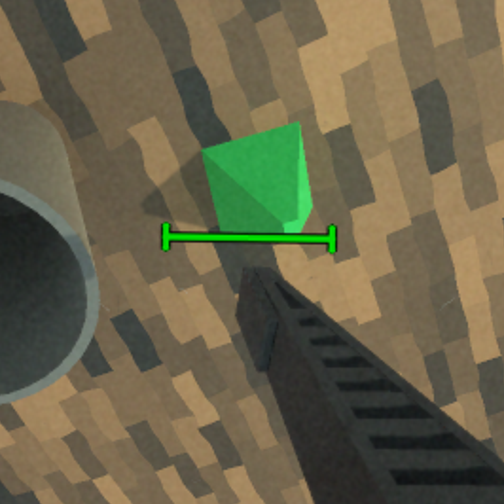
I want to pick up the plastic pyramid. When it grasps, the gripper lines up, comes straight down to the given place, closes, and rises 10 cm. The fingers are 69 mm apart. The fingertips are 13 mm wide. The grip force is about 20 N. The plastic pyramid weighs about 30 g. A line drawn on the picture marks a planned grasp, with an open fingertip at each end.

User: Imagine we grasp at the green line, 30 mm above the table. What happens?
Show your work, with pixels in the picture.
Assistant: Open fingertips: (165, 236) and (332, 239)
Way in: clear.
The fingers overlap it by 9 mm from their tips.
They meet a corner or a slope.
That's too steep for friction to hold.
Answer: It slips out as the fingers close.
